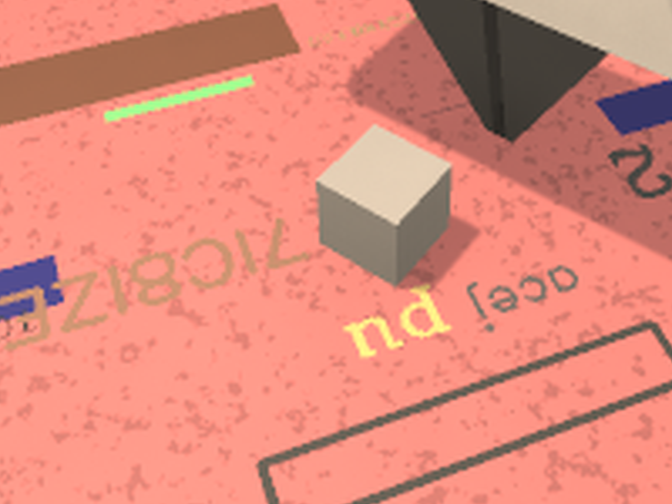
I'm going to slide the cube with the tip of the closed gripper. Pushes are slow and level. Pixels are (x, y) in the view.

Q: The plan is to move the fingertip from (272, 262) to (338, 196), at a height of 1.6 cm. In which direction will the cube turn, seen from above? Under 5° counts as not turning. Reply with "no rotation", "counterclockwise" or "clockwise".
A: clockwise
